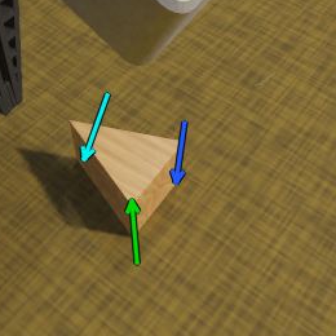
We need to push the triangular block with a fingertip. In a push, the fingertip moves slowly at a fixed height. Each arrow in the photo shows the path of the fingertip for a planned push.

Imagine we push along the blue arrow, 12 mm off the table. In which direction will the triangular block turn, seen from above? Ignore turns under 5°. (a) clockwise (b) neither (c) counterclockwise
a
